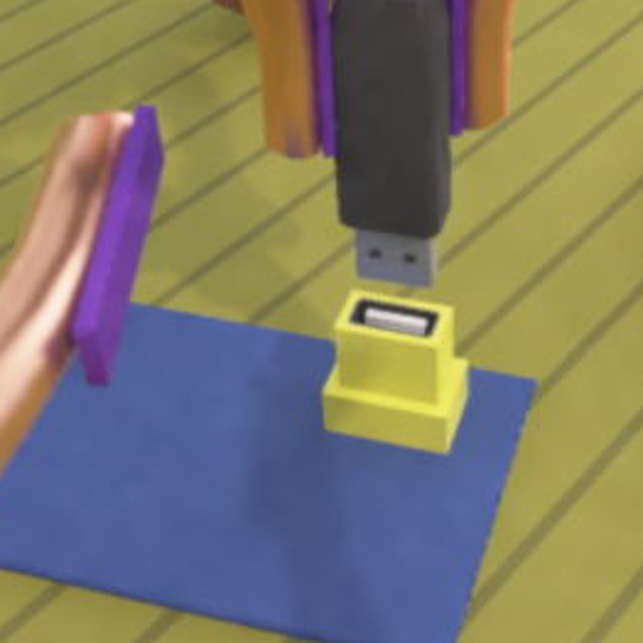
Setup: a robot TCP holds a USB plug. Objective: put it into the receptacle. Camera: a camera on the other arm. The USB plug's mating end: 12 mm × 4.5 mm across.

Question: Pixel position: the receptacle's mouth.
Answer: (394, 317)
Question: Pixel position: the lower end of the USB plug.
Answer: (397, 275)
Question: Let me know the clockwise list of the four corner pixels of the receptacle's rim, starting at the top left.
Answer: (360, 299), (437, 314), (428, 336), (350, 321)
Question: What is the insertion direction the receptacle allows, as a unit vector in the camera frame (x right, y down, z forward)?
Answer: [-0.02, 0.81, 0.59]
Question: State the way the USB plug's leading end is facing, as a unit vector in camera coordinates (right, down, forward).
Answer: [-0.01, 0.81, 0.59]
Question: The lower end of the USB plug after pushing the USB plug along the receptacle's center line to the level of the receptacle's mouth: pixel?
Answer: (398, 309)
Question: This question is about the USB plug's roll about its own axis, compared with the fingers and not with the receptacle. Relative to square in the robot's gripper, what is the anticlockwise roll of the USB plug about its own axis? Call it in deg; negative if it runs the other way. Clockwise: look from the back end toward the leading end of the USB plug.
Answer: -30
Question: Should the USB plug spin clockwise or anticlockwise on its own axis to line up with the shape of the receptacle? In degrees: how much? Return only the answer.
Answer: clockwise, 2 degrees
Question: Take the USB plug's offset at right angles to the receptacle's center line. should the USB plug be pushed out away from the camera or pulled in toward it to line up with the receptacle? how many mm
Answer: pulled in toward the camera, 2.0 mm
